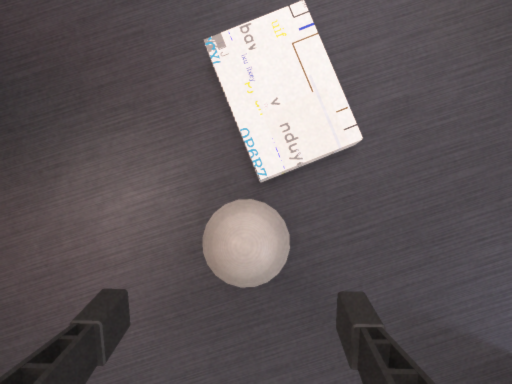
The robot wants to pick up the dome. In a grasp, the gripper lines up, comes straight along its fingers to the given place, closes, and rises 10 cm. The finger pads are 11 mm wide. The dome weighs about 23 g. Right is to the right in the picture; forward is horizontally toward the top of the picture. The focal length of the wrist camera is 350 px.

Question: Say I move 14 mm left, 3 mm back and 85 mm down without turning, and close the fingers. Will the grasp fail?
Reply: Yes

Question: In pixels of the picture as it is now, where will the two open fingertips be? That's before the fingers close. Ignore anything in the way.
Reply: (161, 272) and (280, 273)

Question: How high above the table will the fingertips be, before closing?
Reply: 11 mm
